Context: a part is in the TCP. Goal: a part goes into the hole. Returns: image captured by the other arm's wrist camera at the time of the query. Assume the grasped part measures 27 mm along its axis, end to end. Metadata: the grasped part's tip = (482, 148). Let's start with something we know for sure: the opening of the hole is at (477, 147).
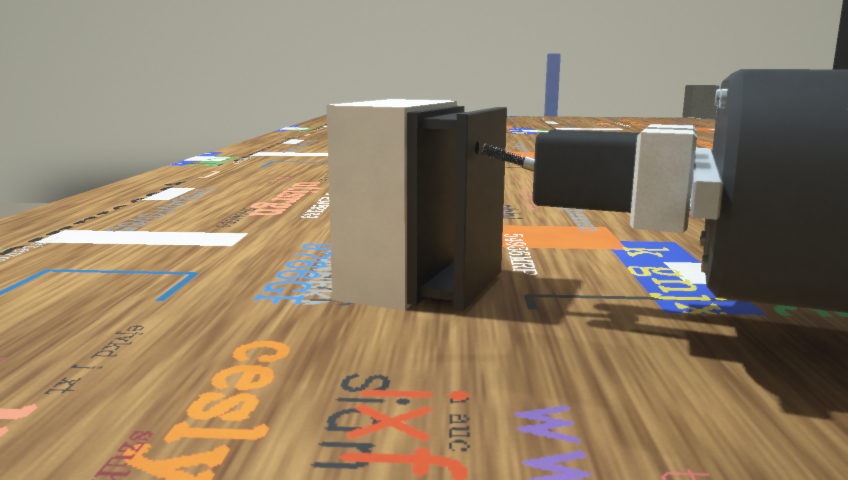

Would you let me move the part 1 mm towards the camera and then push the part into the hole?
No. Swing the part's back end 15° up in the image and 12° towards the camera, pivoting on its leading end. Then make that move, and push it straight in.
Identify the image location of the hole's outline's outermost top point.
(477, 141)
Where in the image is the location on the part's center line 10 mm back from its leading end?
(513, 158)
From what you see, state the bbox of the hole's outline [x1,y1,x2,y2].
[475, 141, 479, 154]
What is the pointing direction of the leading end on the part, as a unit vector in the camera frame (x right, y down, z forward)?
[-0.94, -0.32, 0.11]
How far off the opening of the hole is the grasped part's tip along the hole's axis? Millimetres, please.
2 mm
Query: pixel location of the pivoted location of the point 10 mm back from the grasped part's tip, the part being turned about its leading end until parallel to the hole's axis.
(513, 150)
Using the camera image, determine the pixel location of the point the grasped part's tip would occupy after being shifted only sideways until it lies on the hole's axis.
(482, 148)
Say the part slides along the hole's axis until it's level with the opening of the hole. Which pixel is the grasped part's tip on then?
(477, 148)
